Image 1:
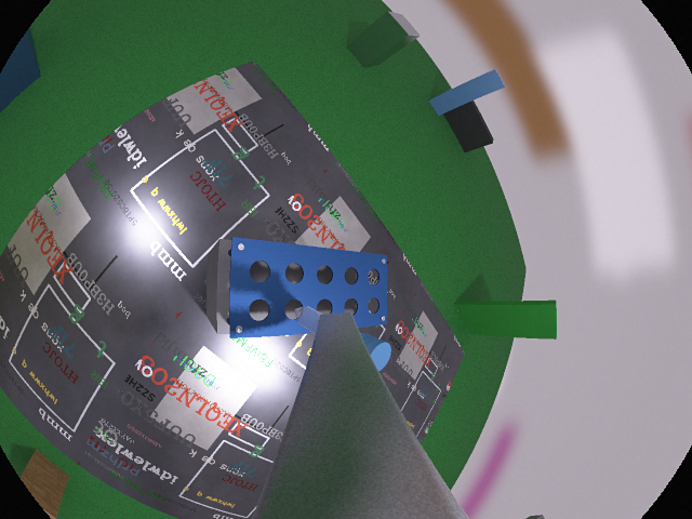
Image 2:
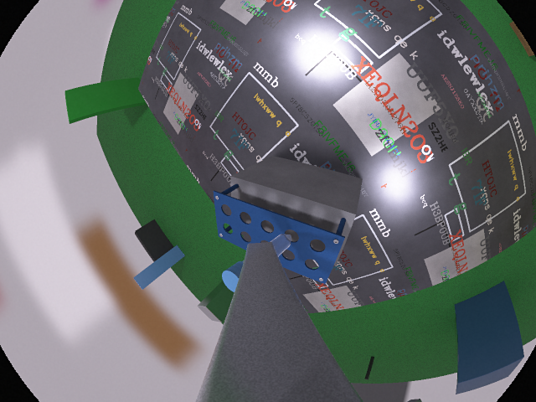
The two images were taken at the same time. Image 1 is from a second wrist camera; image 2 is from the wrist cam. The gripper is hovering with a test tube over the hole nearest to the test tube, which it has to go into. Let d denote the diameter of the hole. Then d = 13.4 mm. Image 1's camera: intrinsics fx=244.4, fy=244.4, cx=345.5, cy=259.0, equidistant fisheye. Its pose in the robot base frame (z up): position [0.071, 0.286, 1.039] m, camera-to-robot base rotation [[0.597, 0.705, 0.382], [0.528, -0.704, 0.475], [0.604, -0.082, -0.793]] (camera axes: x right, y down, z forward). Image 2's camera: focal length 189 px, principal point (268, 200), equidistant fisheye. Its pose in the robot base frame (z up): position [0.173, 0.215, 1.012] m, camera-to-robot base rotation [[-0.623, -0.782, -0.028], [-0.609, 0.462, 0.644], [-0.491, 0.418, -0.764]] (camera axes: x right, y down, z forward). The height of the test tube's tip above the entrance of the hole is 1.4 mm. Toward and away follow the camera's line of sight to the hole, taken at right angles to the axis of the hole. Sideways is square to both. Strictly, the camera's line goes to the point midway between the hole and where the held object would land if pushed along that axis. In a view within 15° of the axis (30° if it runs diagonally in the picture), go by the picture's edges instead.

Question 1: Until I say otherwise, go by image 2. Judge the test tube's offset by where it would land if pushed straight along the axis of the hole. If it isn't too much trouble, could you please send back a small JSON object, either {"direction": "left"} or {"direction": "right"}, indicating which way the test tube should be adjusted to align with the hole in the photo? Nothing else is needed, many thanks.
{"direction": "right"}

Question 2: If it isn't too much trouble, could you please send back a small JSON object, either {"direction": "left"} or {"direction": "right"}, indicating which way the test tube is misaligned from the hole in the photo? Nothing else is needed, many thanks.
{"direction": "left"}

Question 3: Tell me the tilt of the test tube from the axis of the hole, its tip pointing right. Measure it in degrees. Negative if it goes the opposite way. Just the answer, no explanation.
8

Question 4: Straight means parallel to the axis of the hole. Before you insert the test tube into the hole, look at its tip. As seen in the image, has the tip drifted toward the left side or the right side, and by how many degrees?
The right side, 8 degrees

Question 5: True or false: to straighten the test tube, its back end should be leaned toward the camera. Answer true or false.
false

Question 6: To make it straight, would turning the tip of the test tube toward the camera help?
Yes

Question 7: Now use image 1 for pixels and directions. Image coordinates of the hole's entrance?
(294, 309)

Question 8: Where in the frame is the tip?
(296, 310)

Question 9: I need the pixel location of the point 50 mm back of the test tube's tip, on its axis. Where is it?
(346, 339)

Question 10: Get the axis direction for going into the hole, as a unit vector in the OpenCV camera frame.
[-0.60, 0.08, 0.79]

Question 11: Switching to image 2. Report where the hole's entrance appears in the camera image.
(291, 236)

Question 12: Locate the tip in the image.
(289, 236)

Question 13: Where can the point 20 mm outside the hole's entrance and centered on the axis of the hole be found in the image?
(281, 250)

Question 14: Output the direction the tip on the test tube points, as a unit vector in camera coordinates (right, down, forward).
[0.53, -0.21, 0.82]

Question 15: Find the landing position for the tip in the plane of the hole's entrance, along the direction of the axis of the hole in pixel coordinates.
(290, 235)

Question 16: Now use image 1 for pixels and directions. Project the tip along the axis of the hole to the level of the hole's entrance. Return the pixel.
(295, 310)
